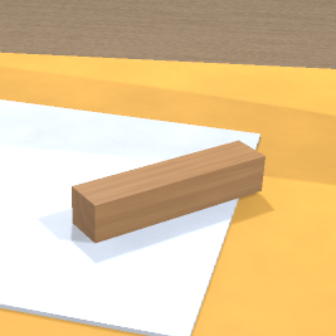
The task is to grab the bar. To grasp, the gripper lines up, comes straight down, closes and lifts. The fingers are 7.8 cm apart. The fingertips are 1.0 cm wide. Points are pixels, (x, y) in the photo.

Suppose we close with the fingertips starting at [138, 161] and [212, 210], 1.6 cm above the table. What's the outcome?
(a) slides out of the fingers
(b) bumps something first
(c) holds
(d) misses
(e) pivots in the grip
c
